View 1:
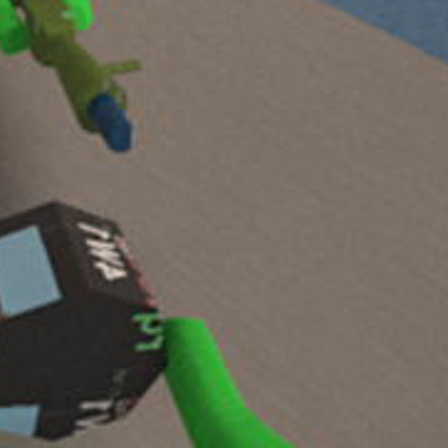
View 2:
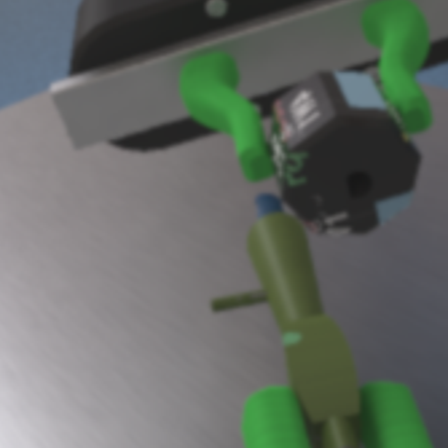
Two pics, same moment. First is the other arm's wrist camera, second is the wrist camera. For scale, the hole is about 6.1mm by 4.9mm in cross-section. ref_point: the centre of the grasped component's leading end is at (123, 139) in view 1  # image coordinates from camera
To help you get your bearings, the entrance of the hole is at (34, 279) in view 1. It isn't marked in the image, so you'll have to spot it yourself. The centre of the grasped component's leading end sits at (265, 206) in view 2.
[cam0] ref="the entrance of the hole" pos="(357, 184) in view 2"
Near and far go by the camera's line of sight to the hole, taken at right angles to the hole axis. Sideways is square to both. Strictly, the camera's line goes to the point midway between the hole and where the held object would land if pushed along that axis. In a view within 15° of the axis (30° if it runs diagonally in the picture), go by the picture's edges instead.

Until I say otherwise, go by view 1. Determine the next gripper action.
Tilt the grasped component's tail end 2° to the right and 2° away from the viewer, pivoting on its leading end. Turn it 8° anticlockwise, as seen from its tail end. Shift the grasped component 21.9 mm to the left and 4.1 mm away from the viewer. Then guide it straight in.
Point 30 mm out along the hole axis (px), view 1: (1, 175)
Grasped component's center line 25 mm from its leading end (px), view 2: (293, 294)
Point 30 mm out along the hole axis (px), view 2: (393, 280)
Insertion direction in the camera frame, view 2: [0.04, -0.48, 0.88]
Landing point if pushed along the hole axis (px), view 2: (252, 152)
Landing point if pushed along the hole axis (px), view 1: (158, 200)
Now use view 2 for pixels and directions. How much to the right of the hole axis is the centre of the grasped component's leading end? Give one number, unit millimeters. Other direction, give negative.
-17.1
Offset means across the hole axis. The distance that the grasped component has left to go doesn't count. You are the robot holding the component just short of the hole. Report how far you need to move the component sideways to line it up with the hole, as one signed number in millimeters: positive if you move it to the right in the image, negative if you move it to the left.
+17.1 mm
